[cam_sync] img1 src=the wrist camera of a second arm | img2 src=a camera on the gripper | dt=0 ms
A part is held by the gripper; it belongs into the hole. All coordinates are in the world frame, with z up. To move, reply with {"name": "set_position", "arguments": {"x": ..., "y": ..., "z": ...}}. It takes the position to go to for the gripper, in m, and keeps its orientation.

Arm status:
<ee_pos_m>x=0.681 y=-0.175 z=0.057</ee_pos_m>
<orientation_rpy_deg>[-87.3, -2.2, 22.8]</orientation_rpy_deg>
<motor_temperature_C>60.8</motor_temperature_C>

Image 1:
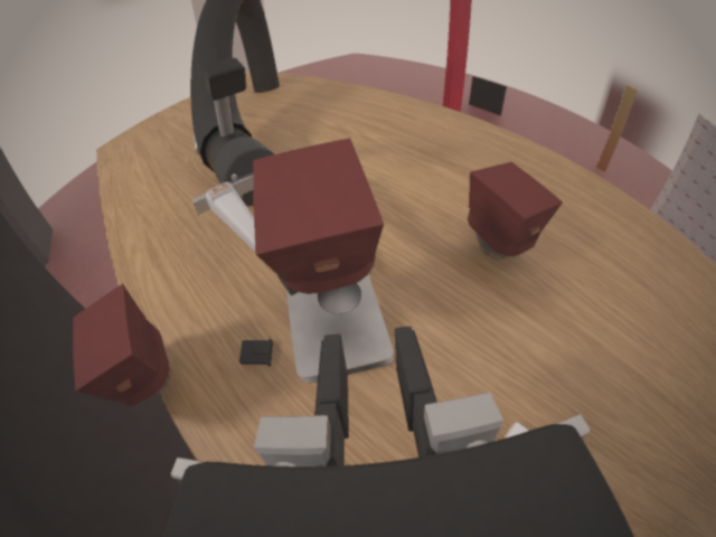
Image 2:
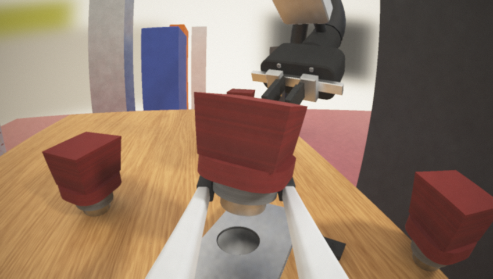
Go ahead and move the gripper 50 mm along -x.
{"name": "set_position", "arguments": {"x": 0.631, "y": -0.175, "z": 0.057}}

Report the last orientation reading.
[-87.3, -2.2, 22.8]

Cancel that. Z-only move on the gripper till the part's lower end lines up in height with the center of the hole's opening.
{"name": "set_position", "arguments": {"x": 0.681, "y": -0.175, "z": 0.025}}
